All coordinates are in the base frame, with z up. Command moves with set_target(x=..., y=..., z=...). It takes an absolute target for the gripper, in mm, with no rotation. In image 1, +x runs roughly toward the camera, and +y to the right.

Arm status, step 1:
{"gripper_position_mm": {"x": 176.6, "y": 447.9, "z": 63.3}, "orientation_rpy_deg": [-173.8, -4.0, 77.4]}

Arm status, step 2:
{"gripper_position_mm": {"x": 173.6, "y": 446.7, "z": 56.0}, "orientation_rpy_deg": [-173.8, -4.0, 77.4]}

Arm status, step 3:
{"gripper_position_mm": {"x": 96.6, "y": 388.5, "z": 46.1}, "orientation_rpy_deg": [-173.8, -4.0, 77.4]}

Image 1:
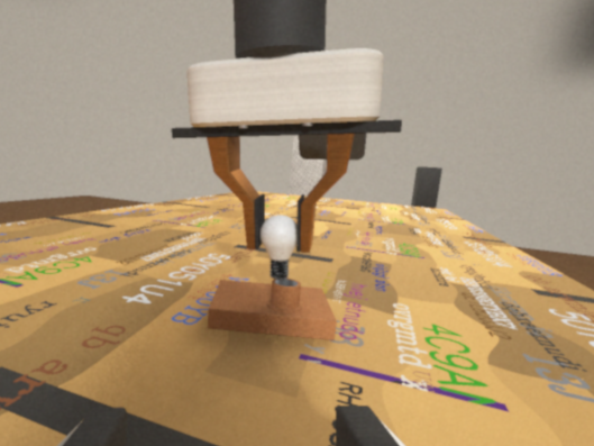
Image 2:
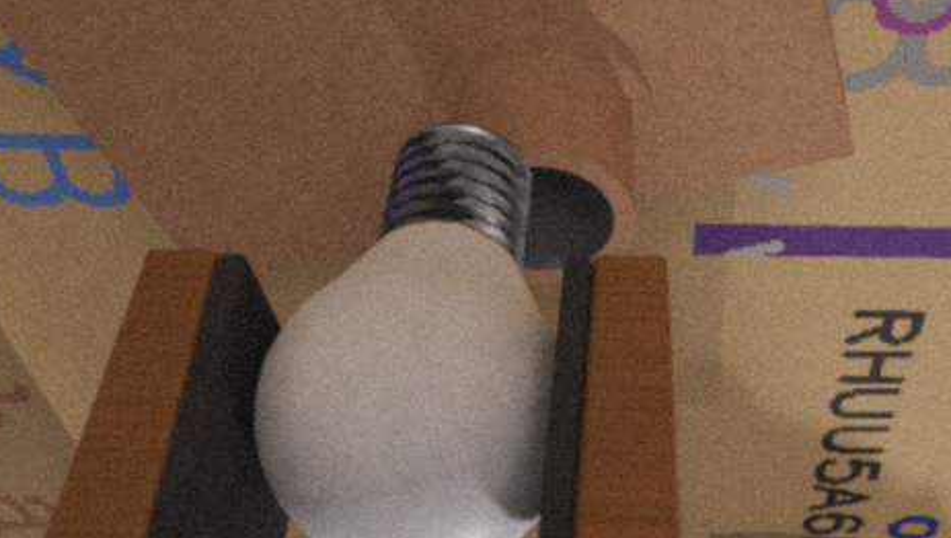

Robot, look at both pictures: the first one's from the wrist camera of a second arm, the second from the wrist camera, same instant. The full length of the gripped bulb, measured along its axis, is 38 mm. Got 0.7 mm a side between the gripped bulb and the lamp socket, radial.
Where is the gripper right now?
{"x": 96.6, "y": 388.5, "z": 46.1}
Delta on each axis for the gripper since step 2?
{"x": -77.0, "y": -58.2, "z": -9.9}
